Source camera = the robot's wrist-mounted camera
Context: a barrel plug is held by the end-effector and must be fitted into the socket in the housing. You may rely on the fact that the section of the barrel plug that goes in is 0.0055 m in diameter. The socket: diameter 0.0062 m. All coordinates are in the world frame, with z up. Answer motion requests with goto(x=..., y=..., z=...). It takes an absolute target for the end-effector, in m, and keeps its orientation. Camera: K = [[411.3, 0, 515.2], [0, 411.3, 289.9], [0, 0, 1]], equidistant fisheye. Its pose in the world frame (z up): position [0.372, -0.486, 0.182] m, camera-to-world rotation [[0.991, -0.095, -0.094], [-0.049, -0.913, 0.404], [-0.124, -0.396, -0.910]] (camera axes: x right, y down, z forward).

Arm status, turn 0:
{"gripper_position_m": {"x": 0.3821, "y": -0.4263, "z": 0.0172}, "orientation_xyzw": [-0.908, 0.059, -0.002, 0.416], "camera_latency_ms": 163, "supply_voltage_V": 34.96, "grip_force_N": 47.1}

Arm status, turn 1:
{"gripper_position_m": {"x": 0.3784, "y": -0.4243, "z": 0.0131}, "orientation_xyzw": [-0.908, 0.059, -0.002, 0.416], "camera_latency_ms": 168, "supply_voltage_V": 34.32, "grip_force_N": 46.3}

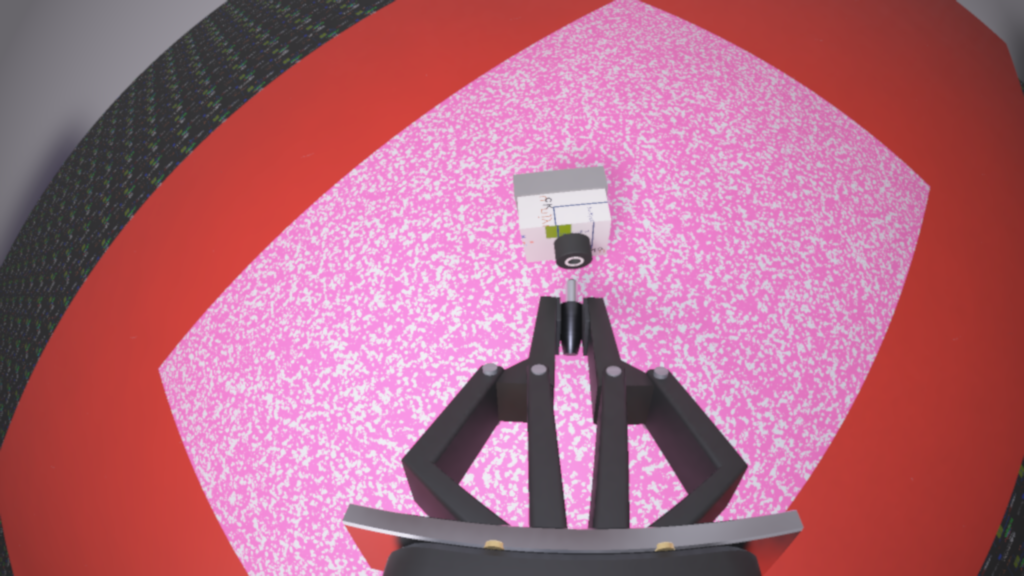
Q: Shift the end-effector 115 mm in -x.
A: goto(x=0.2634, y=-0.4243, z=0.0131)
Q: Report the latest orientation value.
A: [-0.908, 0.059, -0.002, 0.416]
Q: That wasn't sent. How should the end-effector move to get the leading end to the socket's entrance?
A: goto(x=0.3806, y=-0.4150, z=0.0130)
